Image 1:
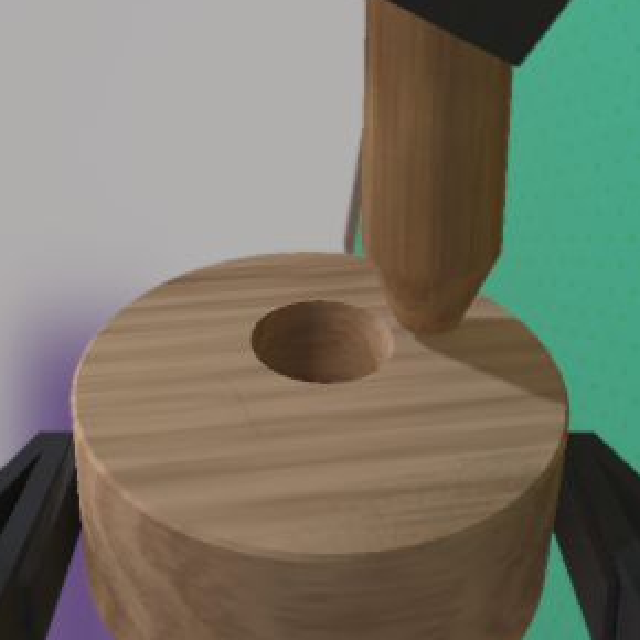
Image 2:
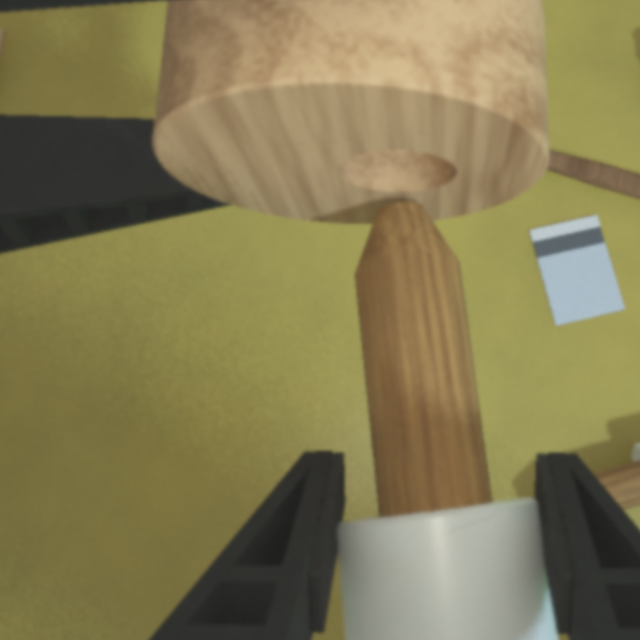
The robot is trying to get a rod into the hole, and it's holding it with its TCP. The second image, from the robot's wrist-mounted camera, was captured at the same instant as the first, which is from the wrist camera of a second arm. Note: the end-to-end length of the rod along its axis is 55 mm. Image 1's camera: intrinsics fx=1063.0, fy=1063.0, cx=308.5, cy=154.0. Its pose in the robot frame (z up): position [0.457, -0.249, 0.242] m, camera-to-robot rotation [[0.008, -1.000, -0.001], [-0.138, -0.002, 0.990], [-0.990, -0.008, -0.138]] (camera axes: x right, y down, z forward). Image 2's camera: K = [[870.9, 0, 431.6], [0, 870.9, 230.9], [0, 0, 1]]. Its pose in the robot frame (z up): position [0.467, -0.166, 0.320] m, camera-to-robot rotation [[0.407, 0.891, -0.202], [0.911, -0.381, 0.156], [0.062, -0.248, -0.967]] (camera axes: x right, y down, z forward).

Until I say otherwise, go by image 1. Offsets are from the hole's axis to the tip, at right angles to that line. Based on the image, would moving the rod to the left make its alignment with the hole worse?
No
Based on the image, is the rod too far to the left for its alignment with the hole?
No
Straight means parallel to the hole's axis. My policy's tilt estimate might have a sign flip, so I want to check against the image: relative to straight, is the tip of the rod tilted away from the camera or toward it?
The tip is tilted toward the camera.
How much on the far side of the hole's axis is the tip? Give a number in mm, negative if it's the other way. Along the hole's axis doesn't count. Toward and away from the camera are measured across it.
2.6
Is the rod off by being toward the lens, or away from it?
Away from the lens, 2.6 mm.
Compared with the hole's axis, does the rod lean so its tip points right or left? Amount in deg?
2° right
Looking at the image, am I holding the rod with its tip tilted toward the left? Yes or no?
No
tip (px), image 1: (428, 320)
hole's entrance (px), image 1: (322, 339)
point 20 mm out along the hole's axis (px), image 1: (329, 141)
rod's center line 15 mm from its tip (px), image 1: (434, 168)
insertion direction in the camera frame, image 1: [-0.03, 0.91, 0.42]
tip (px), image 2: (400, 209)
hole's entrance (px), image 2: (398, 172)
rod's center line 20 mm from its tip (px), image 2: (419, 371)
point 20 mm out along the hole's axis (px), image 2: (394, 349)
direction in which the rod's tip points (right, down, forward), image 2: [-0.12, -0.95, 0.28]
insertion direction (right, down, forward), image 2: [0.01, -0.96, 0.29]
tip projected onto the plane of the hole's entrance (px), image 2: (400, 200)
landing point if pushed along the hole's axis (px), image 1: (427, 331)
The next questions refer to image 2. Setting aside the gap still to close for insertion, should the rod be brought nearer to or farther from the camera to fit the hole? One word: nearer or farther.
nearer
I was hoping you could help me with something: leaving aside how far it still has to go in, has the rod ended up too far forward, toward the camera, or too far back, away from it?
back
